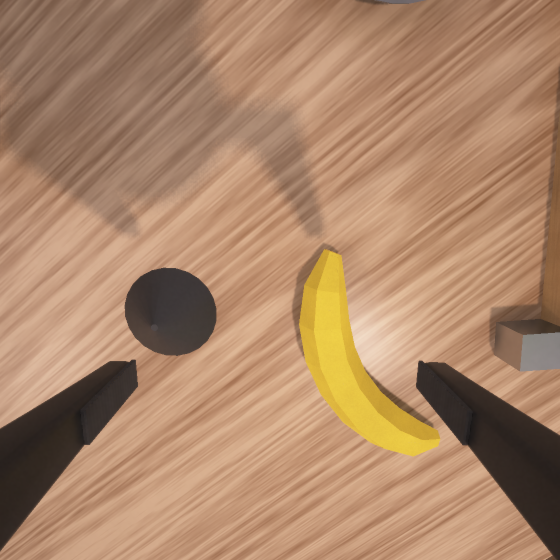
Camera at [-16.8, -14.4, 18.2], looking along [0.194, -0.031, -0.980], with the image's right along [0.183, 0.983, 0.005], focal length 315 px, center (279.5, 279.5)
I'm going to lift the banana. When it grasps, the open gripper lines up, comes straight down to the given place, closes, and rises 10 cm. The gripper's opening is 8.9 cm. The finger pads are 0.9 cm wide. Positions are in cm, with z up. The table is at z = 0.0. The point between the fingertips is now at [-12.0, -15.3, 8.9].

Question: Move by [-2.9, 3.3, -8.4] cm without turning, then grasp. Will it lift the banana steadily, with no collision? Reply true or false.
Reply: false
